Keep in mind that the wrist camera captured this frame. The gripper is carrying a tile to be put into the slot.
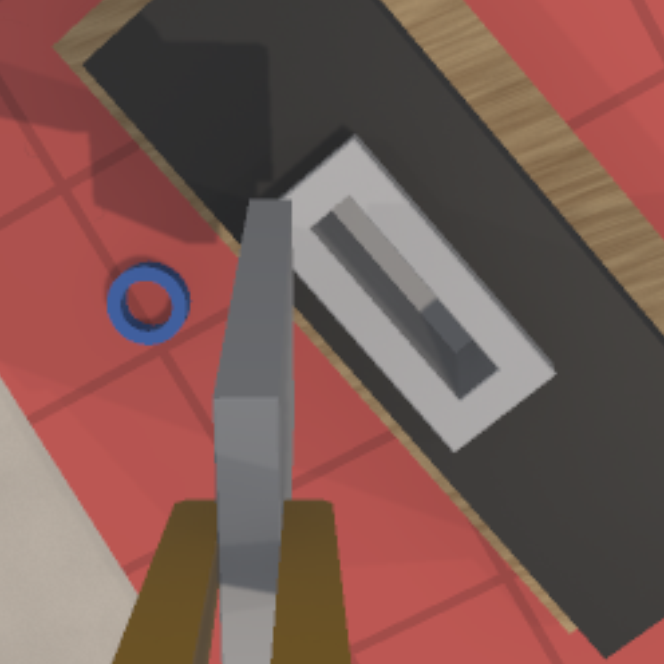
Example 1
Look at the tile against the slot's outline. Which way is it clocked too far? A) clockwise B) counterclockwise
A
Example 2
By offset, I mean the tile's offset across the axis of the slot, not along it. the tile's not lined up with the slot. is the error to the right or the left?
to the left
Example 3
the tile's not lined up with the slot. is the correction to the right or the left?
to the right
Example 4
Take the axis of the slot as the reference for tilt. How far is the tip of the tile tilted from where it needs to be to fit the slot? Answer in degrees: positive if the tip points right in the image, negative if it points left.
-5°
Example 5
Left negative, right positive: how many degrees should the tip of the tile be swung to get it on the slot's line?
5°
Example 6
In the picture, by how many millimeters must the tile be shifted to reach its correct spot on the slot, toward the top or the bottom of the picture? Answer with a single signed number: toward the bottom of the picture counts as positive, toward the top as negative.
+2.0 mm
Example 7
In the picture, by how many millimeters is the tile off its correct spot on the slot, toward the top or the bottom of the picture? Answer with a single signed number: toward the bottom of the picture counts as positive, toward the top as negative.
-2.0 mm
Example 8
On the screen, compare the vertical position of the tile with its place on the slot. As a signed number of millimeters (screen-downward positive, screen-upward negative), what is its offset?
-2.0 mm
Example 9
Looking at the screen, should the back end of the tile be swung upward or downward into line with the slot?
upward
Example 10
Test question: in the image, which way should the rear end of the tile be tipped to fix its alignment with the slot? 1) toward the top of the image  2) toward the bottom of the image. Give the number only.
1
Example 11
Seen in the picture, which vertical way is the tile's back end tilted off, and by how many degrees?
Down, 7°
